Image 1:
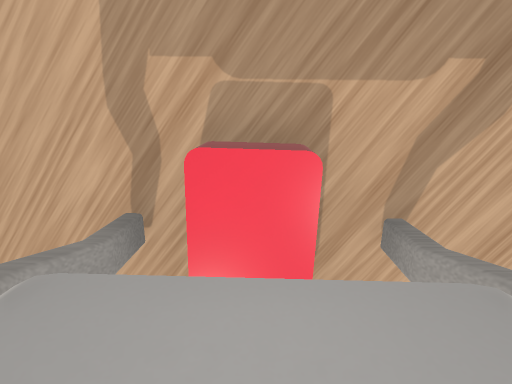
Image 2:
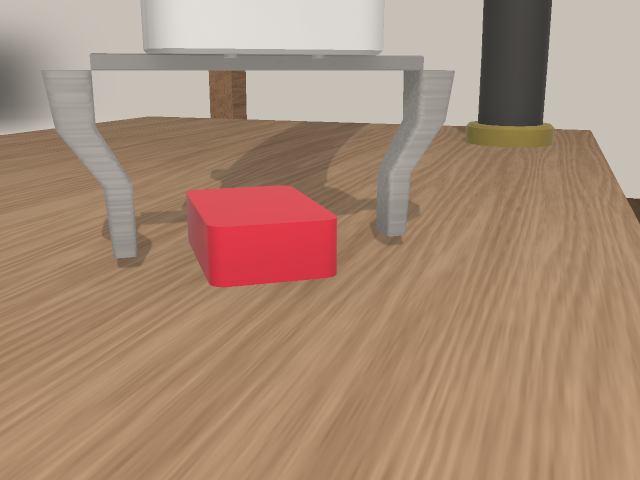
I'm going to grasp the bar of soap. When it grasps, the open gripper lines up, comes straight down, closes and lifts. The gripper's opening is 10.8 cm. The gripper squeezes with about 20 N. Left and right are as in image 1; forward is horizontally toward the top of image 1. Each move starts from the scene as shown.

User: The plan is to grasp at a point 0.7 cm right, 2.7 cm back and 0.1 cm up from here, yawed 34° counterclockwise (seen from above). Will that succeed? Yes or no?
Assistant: No

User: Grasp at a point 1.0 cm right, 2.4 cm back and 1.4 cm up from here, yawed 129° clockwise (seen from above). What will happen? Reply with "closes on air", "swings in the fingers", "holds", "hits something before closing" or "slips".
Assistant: slips

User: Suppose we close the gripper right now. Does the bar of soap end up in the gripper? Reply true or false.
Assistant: true

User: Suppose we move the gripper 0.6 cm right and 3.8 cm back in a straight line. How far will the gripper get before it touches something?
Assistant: All the way

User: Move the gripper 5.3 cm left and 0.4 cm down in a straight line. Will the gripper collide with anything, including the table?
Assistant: Yes.

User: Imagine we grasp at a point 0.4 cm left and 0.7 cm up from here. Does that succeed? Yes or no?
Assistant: Yes

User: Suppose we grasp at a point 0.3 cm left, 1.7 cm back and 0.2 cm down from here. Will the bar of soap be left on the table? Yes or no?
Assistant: No

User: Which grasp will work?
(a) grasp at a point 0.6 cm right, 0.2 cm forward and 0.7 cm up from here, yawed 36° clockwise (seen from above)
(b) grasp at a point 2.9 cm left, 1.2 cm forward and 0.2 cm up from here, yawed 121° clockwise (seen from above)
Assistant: (a)

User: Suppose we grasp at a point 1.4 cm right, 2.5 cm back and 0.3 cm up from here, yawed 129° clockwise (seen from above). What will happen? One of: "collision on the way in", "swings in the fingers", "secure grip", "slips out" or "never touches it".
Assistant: slips out

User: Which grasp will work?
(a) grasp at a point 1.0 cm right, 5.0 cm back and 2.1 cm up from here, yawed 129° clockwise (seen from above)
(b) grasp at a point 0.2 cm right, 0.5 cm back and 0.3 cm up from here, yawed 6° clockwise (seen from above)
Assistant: (b)
